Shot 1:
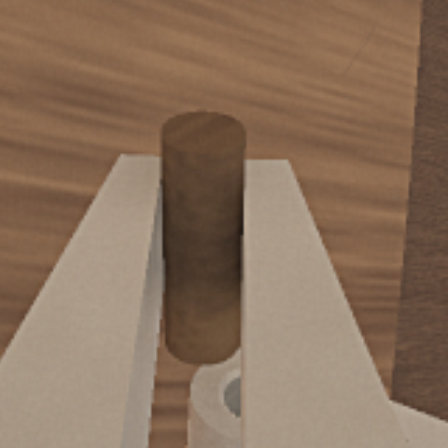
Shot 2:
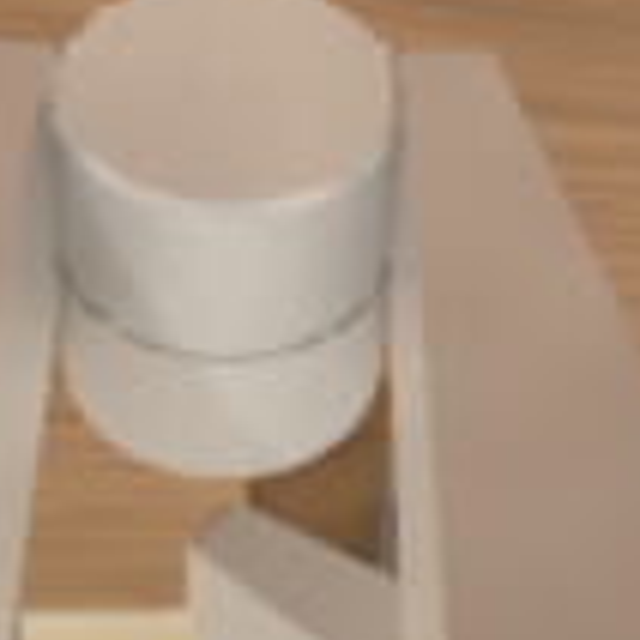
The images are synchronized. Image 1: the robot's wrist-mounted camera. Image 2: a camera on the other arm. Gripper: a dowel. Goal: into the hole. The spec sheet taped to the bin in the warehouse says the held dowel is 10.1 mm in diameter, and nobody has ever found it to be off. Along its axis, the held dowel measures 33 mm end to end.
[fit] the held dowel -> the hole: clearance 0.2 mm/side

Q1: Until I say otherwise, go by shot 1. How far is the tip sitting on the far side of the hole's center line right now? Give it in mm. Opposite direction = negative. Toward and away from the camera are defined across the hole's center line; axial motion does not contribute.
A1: -3
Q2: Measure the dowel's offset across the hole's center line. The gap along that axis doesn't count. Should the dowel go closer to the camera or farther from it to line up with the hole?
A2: Farther
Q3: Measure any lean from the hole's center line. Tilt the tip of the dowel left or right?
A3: Left
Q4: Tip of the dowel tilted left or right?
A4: Right
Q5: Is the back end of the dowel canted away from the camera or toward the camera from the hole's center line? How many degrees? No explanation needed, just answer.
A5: 1° away
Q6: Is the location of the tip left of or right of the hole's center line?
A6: Left
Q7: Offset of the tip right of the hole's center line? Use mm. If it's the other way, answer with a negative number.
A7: -9
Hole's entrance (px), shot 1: (260, 393)
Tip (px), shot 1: (202, 340)
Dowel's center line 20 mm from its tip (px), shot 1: (202, 223)
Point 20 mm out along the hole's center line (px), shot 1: (272, 291)
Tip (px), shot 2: (319, 399)
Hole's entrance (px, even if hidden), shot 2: (221, 354)
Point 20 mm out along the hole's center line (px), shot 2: (219, 530)
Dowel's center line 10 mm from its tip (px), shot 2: (316, 477)
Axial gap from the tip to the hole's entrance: 12 mm
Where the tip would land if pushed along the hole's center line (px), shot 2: (327, 286)
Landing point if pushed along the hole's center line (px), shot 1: (198, 401)
